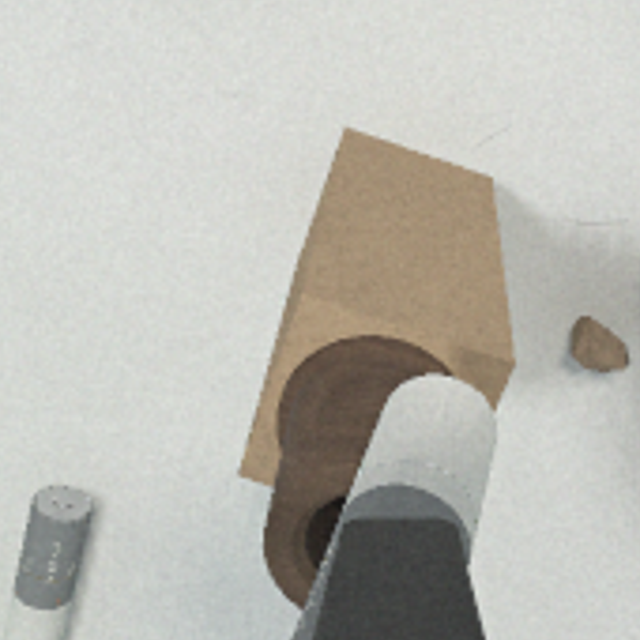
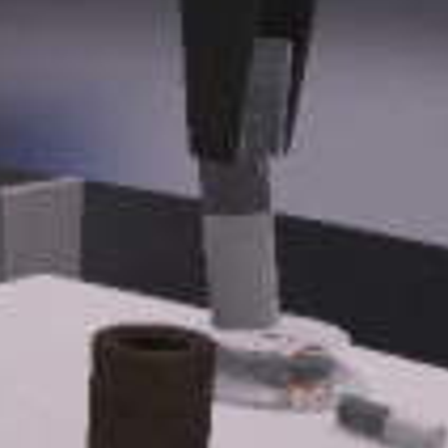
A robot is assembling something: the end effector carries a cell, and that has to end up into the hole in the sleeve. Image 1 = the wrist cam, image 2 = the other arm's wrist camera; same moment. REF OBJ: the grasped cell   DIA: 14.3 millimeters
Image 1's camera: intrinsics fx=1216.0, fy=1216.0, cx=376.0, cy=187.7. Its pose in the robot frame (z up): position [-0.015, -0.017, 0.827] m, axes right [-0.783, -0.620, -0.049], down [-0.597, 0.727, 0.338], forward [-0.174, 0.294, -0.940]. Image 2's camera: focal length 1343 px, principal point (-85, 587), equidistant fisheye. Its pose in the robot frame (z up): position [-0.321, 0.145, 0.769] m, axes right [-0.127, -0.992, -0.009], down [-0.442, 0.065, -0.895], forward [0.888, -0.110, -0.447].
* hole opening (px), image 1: (360, 550)
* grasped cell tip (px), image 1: (440, 425)
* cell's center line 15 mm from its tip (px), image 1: (418, 494)
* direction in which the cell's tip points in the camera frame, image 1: [0.21, -0.33, 0.92]
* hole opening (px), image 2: (154, 338)
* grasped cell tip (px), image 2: (245, 325)
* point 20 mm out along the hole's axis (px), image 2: (158, 242)
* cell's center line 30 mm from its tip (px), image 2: (234, 183)
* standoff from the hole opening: 1.2 mm
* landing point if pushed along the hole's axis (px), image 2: (245, 331)
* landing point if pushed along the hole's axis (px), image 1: (440, 420)
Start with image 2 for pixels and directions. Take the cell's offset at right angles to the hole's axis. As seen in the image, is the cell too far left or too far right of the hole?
Too far right
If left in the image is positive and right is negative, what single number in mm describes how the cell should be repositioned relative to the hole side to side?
+18.7 mm
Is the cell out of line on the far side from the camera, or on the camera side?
On the far side from the camera, 11.2 mm.
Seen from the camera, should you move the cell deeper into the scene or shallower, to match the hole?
Shallower
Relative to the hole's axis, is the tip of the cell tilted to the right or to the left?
right
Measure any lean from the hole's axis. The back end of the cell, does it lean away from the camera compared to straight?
Yes
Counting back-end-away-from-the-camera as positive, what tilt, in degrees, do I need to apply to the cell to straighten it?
-4.7 degrees
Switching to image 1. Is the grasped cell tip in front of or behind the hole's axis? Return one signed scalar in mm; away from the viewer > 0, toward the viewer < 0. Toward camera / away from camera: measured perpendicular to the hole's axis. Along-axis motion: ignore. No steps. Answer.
-19.8
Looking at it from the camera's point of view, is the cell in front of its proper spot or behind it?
front
